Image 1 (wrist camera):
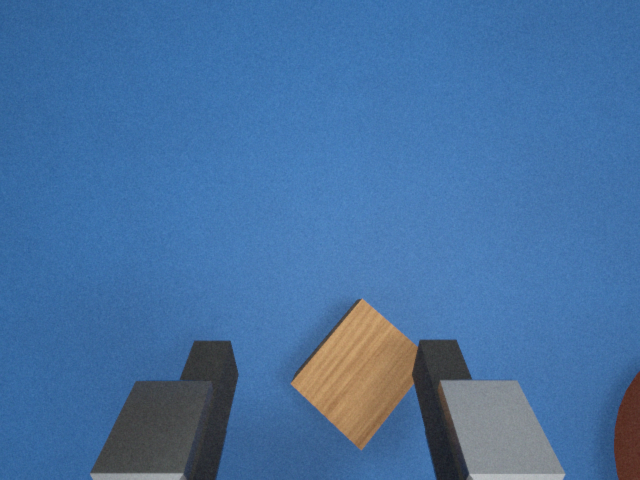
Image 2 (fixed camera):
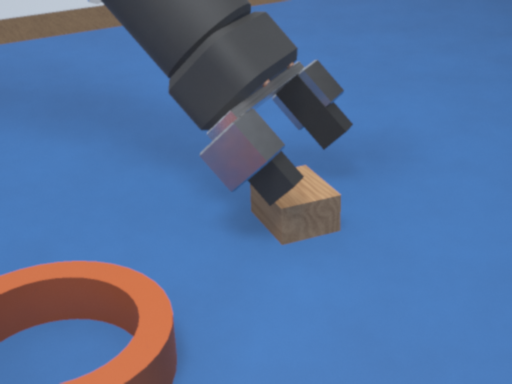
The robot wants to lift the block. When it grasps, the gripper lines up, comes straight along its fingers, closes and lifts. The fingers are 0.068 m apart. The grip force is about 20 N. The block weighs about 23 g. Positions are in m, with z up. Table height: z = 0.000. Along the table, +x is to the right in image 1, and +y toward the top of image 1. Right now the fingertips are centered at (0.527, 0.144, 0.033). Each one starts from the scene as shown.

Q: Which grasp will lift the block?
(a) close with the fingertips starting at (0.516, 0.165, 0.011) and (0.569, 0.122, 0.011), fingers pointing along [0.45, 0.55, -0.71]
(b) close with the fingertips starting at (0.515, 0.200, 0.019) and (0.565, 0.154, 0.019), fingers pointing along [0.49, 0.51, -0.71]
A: (a)

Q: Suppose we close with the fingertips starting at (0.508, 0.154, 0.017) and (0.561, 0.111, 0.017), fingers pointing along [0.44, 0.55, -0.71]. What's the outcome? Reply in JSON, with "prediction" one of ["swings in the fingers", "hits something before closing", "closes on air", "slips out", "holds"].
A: {"prediction": "holds"}

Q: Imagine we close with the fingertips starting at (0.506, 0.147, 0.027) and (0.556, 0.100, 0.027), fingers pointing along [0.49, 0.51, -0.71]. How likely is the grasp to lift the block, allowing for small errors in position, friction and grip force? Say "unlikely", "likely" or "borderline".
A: borderline

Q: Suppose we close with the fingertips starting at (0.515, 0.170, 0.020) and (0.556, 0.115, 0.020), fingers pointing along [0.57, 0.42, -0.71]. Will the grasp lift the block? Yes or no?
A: Yes

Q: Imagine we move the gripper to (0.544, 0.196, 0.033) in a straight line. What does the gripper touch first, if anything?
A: Nothing

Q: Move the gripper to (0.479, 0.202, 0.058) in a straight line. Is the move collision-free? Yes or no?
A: Yes
